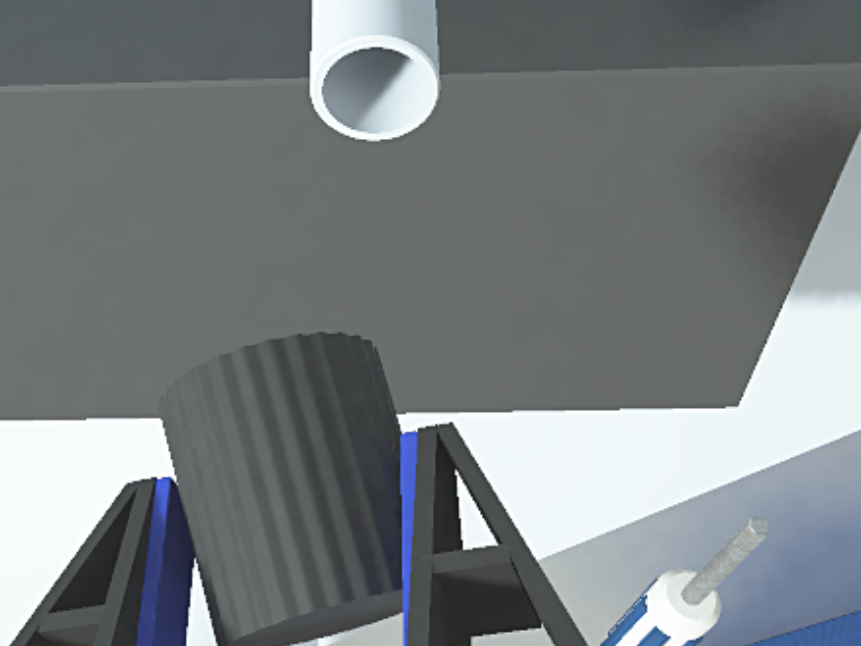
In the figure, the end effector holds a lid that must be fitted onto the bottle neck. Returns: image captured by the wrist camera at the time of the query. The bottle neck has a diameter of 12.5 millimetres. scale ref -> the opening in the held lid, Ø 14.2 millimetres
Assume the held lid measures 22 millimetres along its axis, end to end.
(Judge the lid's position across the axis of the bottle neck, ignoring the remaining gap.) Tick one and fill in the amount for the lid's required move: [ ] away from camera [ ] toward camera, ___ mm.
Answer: Toward camera, 7.8 mm
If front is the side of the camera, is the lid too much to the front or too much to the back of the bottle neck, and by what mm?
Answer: Too much to the back, 7.8 mm.
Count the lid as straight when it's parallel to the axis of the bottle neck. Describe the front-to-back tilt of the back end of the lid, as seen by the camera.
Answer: Leaning away from the camera
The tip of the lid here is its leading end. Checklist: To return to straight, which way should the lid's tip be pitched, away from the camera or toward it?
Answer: The tip should be pitched 17° away from the camera.
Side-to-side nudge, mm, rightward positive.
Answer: 9.2 mm
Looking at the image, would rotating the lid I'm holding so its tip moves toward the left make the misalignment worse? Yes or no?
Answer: Yes
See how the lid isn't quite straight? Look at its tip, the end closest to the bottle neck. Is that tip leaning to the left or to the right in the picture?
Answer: Left
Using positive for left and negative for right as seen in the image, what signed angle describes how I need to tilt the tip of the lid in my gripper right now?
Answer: -16°
